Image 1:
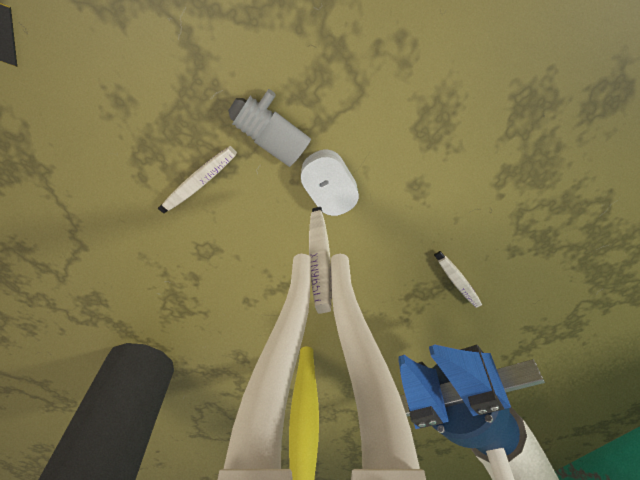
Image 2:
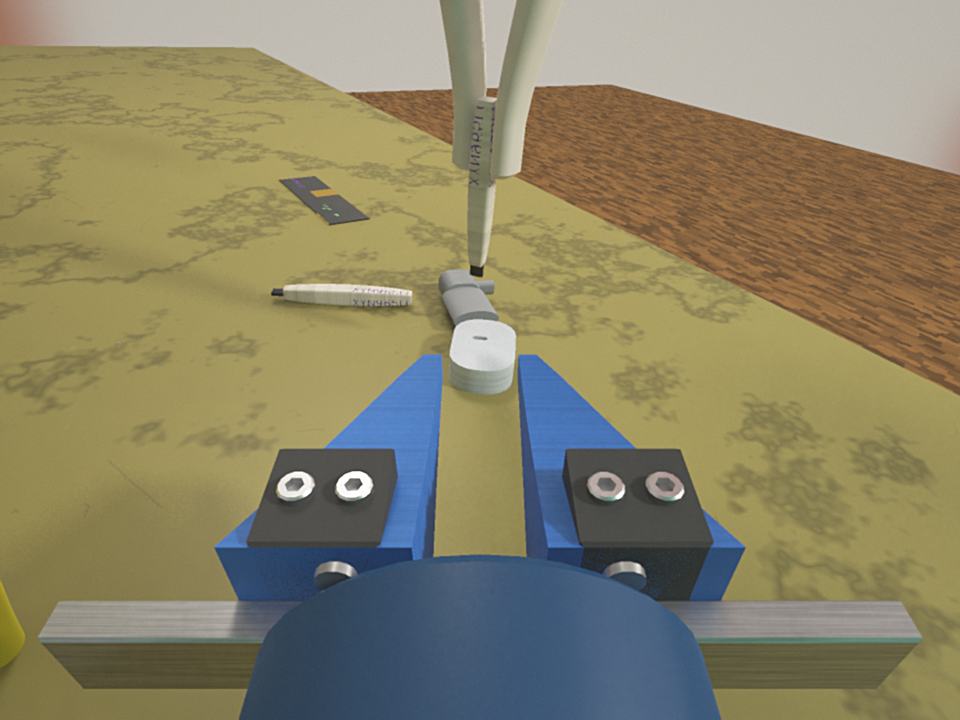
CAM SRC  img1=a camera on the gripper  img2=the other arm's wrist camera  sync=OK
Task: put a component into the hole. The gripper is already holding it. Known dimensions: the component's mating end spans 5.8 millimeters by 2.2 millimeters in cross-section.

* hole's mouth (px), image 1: (323, 184)
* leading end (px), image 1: (316, 208)
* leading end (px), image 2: (476, 275)

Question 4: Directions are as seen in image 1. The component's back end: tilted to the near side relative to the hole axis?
no

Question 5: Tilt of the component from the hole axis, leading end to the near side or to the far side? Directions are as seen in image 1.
near side
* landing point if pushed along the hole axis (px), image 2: (471, 334)
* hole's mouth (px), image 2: (479, 337)

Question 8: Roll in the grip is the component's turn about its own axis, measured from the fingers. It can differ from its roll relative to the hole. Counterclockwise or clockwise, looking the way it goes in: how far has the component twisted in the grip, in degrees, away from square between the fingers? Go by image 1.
counterclockwise, 15 degrees
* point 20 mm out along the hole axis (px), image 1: (324, 200)
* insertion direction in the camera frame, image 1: [0.00, -0.59, 0.81]
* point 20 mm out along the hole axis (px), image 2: (483, 296)
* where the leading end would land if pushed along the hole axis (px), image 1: (317, 184)

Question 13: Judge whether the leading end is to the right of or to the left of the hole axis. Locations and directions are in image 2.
left
